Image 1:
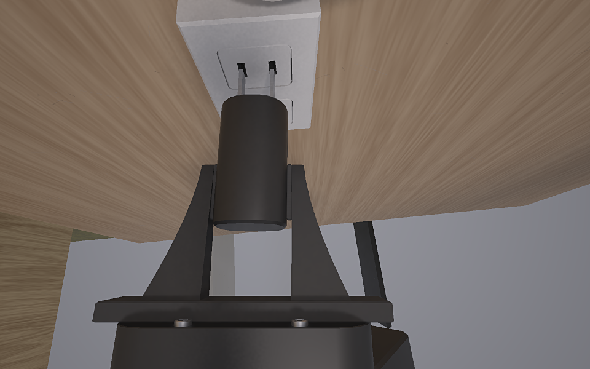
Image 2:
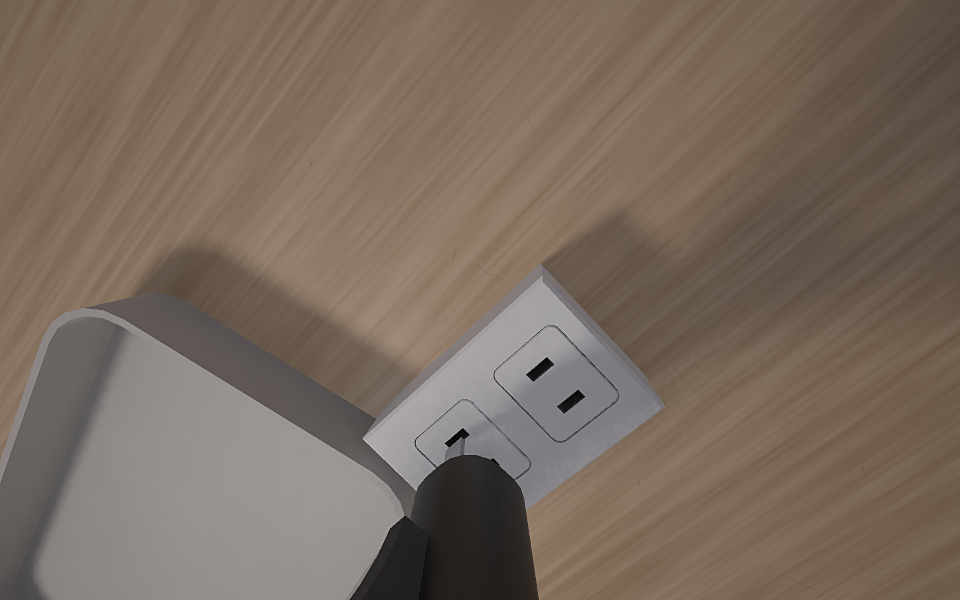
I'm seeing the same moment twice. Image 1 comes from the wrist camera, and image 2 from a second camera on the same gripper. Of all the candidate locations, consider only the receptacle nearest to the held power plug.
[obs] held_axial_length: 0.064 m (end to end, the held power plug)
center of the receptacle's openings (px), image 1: (257, 69)
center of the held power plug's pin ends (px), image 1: (257, 73)
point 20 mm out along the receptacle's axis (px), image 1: (259, 109)
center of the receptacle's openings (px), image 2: (472, 453)
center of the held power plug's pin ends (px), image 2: (470, 459)
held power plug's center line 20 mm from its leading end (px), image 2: (469, 506)
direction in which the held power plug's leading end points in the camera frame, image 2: [0.00, -0.24, 0.97]
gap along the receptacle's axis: 2.5 mm
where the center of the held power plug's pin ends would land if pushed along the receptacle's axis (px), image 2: (472, 454)
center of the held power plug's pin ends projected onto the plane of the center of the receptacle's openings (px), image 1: (257, 69)
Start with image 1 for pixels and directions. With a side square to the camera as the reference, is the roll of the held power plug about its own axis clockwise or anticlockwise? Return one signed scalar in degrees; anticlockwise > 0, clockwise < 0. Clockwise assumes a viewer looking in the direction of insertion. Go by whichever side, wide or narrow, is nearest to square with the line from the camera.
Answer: 9
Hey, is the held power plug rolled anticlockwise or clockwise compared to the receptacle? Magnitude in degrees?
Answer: 0°
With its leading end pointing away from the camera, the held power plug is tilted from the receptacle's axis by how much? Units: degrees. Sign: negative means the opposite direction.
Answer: -4
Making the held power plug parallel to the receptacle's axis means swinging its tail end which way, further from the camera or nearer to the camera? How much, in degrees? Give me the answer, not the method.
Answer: 4° nearer
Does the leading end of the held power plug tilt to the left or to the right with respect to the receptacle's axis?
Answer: right
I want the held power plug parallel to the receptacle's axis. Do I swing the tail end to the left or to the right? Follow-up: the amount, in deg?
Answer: 5° right
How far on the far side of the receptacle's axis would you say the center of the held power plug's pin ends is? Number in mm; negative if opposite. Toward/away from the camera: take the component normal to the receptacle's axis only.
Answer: -0.1
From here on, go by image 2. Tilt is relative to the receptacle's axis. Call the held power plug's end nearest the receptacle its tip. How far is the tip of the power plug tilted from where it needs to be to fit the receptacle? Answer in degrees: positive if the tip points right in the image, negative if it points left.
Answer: -7°
